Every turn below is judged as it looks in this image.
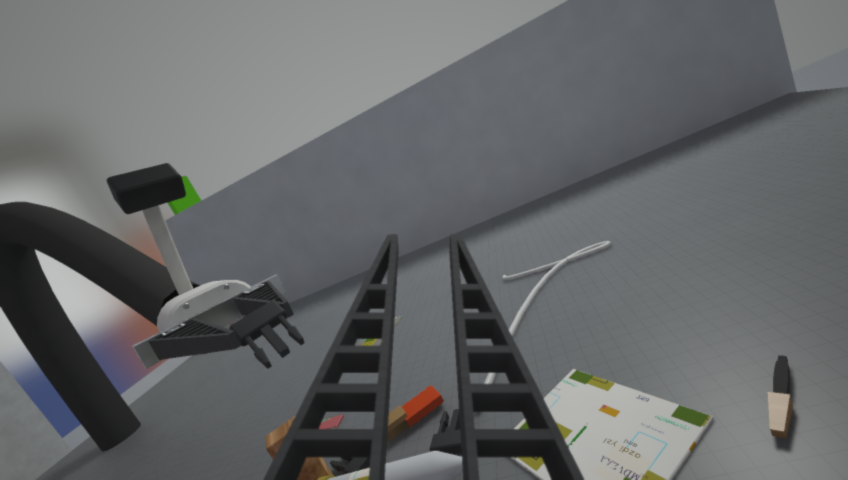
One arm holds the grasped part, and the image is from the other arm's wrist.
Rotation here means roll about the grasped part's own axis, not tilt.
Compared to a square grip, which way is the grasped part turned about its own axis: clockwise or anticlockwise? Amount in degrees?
6° anticlockwise
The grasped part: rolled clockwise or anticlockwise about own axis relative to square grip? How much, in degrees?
6° anticlockwise
